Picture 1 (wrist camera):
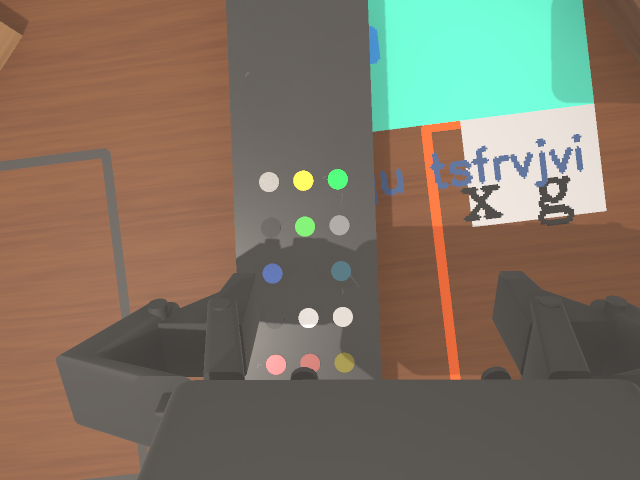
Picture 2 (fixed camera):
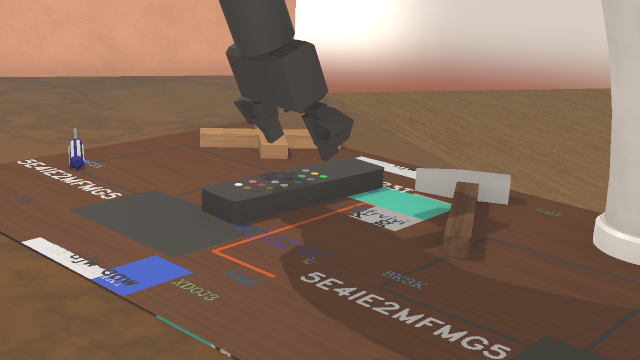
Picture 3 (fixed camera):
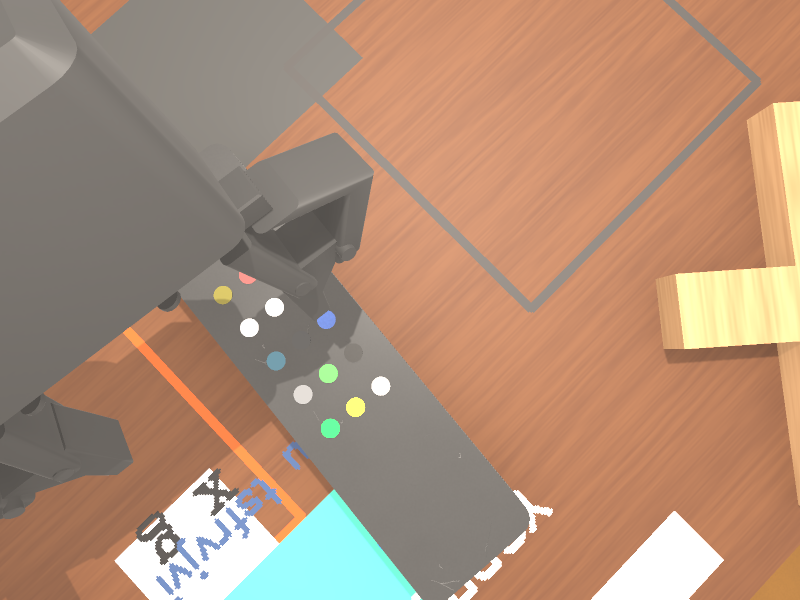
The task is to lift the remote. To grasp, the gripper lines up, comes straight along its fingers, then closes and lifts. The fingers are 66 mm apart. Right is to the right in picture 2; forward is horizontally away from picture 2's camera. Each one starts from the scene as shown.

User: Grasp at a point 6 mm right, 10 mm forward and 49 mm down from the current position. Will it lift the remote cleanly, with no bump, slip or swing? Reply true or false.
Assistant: false

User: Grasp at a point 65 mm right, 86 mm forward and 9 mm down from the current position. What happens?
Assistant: The fingers miss it, and close on air.

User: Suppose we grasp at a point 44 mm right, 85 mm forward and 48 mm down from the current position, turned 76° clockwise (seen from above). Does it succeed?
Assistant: No.

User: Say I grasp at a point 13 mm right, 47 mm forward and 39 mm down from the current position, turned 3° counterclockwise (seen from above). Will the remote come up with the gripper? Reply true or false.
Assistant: true

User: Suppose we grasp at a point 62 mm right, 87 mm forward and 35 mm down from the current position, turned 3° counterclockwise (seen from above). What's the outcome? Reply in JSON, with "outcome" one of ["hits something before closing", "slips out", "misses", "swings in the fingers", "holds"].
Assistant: {"outcome": "holds"}

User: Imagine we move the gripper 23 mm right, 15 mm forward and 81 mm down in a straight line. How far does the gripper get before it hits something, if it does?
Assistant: About 34 mm

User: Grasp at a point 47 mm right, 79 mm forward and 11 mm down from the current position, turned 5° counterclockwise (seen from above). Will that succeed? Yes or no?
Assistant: No

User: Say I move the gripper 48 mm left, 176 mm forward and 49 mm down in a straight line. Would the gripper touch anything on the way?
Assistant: Yes

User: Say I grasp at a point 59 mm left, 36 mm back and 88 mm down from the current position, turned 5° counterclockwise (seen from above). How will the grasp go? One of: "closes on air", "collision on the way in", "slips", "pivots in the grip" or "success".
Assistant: collision on the way in
